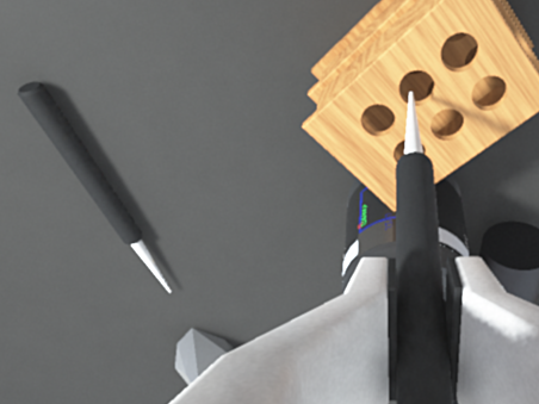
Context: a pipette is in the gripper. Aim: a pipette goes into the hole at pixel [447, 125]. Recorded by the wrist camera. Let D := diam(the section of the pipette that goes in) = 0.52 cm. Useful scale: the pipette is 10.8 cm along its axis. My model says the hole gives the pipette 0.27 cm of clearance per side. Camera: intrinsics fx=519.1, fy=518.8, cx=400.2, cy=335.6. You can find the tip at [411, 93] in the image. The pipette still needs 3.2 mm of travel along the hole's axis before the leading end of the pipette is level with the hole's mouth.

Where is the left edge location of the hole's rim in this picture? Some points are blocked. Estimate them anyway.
[430, 127]
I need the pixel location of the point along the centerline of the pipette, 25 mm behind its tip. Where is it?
[413, 141]
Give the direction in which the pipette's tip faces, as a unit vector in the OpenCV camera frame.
[-0.01, -0.79, 0.62]
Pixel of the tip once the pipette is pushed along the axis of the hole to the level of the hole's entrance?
[410, 87]
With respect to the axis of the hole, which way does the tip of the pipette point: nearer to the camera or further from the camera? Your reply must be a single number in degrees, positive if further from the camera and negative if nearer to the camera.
1
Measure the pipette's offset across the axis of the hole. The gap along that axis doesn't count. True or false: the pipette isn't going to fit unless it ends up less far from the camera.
False
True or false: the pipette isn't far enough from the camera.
True
